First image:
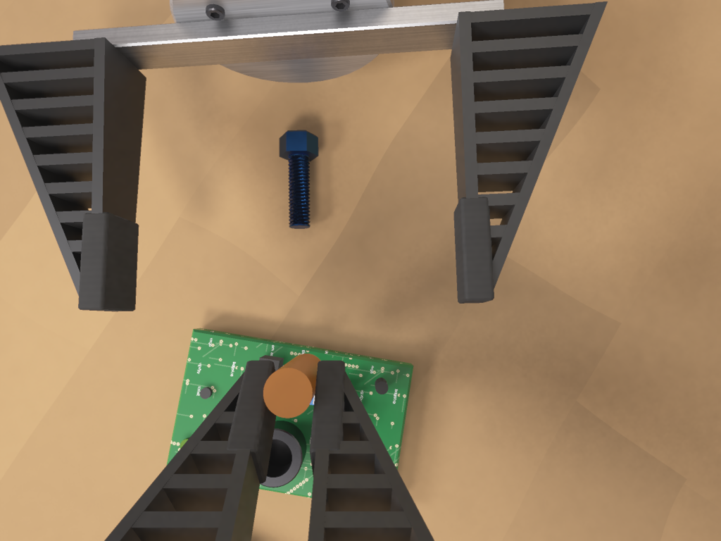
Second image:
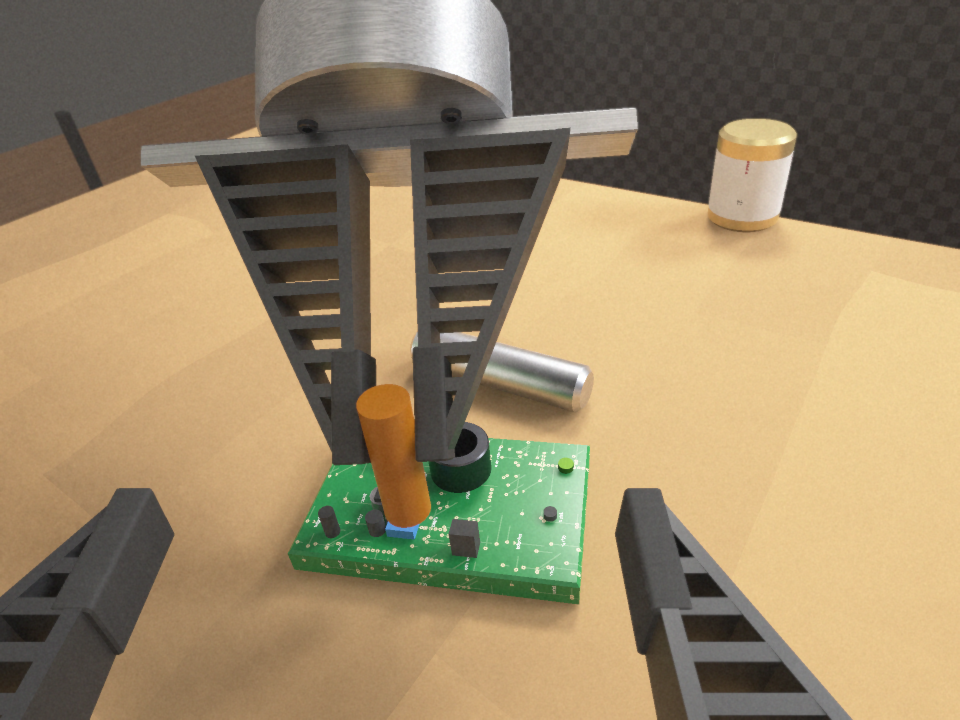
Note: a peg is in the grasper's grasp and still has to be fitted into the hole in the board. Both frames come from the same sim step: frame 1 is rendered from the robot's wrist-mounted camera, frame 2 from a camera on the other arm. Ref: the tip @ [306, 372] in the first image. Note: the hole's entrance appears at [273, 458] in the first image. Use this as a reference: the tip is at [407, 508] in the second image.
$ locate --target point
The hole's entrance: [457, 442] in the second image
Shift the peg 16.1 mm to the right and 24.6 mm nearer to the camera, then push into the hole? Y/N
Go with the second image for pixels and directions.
No. That move goes the wrong way. Shift the peg 16.1 mm to the right and 24.6 mm further from the camera. Then push it straight in.
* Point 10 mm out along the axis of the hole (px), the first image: [267, 469]
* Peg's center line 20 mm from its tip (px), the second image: [395, 452]
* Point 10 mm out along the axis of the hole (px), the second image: [453, 416]
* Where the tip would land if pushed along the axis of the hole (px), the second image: [410, 520]
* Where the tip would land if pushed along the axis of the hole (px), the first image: [307, 370]
